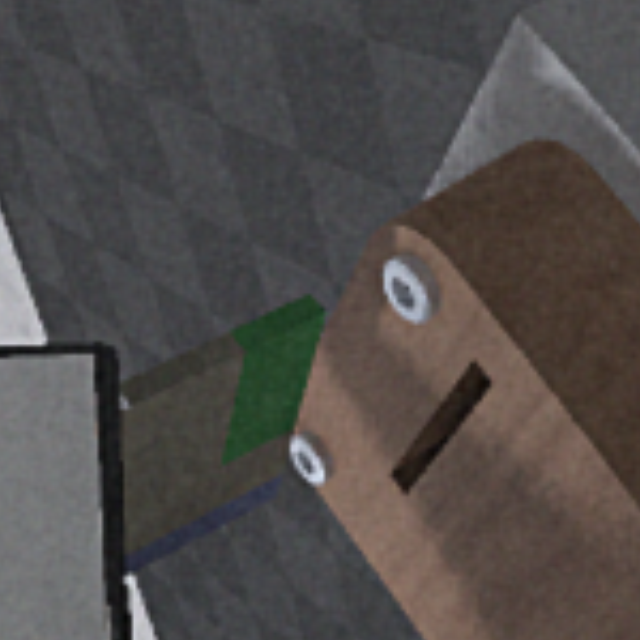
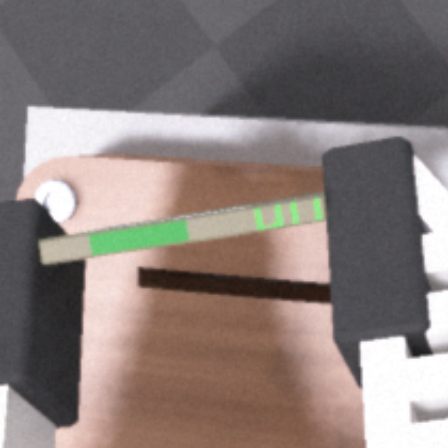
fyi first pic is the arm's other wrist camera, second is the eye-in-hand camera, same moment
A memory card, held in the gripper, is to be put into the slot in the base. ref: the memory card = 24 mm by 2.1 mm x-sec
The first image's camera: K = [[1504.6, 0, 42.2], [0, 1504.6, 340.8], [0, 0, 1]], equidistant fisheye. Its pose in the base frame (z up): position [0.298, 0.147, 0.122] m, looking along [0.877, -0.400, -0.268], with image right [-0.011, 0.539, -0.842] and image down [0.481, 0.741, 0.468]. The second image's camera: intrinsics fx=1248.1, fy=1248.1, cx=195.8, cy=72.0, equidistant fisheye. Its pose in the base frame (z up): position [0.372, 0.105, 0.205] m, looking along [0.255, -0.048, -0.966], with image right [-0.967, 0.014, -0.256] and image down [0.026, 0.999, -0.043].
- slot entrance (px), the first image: [436, 433]
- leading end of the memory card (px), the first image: [293, 402]
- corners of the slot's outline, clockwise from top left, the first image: [473, 358], [493, 383], [405, 496], [389, 474]
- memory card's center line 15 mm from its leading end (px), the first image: [136, 481]
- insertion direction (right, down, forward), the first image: [0.84, -0.47, 0.27]
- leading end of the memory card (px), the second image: [225, 218]
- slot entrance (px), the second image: [239, 286]
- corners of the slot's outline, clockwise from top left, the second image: [138, 266], [345, 284], [344, 305], [137, 287]
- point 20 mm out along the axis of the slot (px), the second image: [194, 311]
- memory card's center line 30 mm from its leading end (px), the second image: [184, 230]
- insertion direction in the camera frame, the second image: [0.26, 0.04, 0.97]
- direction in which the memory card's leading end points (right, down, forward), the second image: [0.14, 0.08, 0.99]
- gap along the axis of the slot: 8.5 mm
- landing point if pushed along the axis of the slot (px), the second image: [243, 212]
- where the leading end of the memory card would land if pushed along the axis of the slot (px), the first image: [374, 351]
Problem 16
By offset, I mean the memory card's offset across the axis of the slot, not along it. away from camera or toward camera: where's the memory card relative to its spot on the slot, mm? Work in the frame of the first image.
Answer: away from camera, 1.7 mm
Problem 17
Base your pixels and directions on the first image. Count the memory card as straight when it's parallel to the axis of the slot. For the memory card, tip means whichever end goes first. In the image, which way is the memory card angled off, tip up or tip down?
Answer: Tip down
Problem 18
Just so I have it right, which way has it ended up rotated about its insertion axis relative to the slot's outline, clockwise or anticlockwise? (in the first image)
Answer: Anticlockwise
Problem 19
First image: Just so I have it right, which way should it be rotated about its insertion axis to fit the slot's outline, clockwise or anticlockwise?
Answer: Clockwise
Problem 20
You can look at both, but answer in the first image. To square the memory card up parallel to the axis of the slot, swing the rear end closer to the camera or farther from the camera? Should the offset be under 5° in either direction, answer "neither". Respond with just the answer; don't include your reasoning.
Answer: farther
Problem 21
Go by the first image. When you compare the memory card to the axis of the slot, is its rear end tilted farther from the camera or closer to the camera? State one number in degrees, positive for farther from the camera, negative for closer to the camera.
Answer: -6.1
